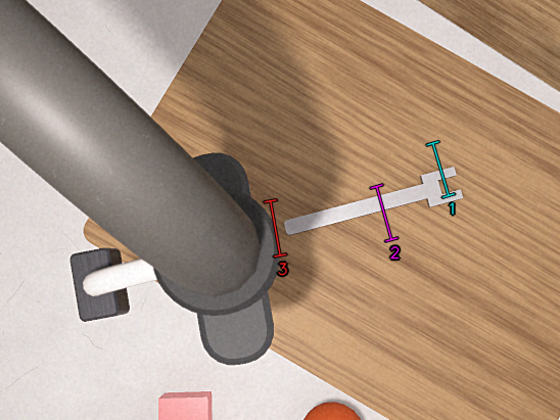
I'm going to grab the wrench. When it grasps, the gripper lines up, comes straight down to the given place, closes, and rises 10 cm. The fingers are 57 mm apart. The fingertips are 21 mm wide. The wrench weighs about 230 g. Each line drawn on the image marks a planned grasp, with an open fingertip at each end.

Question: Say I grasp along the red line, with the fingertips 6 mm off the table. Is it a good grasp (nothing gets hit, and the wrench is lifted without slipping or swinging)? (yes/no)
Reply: no
